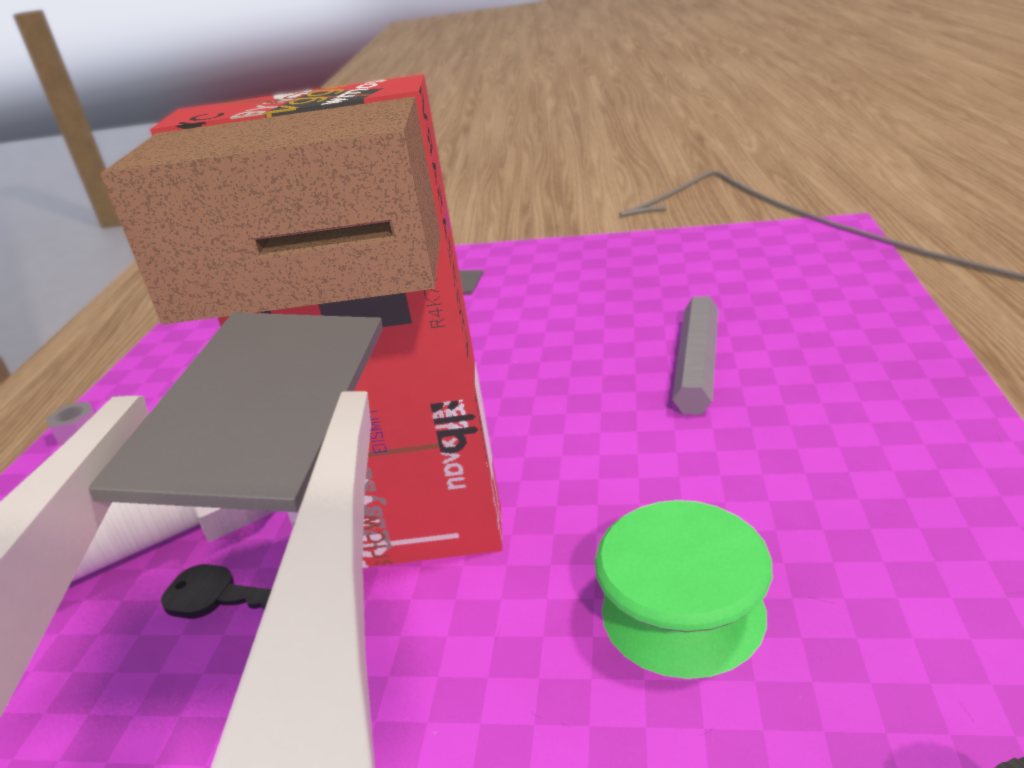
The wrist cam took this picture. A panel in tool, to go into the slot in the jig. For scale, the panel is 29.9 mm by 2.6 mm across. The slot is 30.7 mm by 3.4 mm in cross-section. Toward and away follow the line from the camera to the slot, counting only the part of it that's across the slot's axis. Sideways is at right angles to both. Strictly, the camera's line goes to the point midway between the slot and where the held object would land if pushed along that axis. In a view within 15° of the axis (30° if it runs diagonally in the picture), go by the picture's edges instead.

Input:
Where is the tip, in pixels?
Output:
[307, 320]
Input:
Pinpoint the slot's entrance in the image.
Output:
[323, 239]
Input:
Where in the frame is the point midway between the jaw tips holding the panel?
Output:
[246, 406]
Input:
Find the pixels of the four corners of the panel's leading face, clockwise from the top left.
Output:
[233, 311], [381, 317], [382, 329], [235, 323]
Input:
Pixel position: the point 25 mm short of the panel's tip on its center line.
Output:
[264, 388]
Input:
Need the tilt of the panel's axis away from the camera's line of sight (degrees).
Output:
34
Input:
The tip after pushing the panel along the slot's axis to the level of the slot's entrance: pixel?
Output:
[331, 264]
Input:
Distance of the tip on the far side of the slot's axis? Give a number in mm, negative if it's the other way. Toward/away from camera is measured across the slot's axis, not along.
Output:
4.9
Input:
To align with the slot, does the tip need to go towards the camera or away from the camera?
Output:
Towards
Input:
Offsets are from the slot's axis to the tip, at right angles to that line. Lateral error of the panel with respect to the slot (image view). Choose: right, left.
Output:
Right
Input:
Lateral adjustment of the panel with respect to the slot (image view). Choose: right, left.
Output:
Left
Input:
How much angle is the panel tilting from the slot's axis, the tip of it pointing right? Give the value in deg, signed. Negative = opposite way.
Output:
5
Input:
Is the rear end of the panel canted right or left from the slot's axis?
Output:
Left
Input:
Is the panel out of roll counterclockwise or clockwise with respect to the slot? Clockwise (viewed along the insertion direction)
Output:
Clockwise
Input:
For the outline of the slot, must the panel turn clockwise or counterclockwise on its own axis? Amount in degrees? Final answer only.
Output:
7° counterclockwise
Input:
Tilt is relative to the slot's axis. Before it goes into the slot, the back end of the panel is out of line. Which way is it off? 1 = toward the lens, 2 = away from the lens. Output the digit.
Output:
2
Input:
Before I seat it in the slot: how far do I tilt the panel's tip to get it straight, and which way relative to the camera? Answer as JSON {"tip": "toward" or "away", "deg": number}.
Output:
{"tip": "away", "deg": 4}
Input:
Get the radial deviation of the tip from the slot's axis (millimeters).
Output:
6.1
